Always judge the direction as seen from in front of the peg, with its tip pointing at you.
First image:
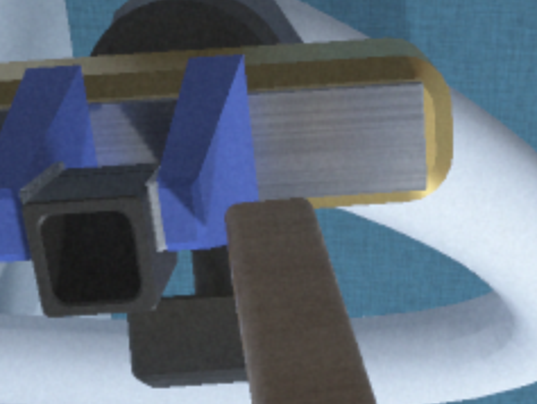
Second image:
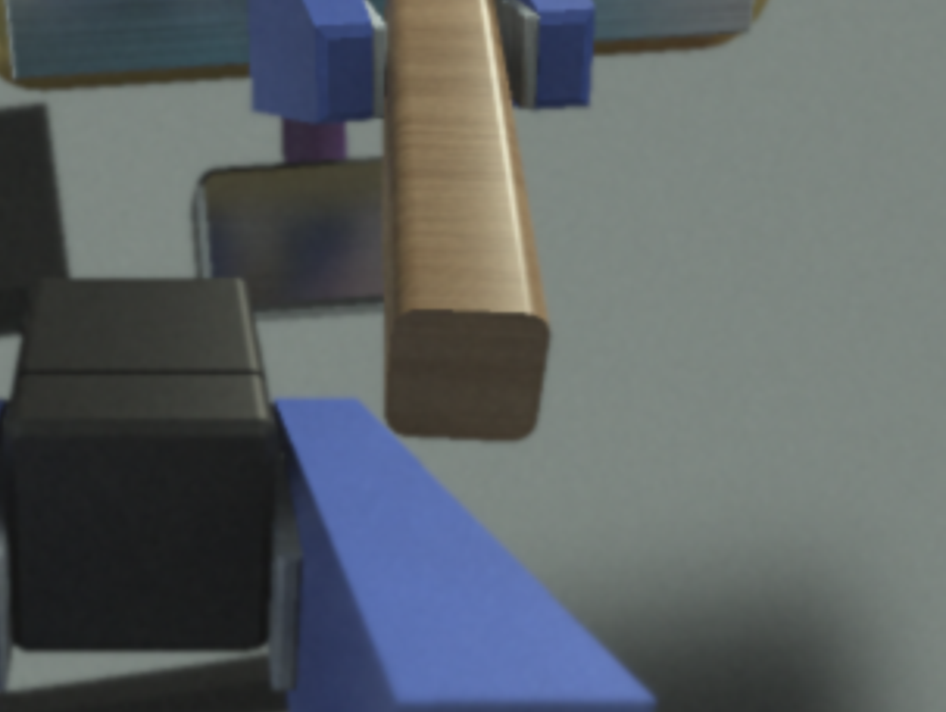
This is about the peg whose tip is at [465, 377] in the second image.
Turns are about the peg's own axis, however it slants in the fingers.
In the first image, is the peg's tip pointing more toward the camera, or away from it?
Away

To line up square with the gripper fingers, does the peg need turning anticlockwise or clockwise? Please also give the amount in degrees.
Anticlockwise, 2°
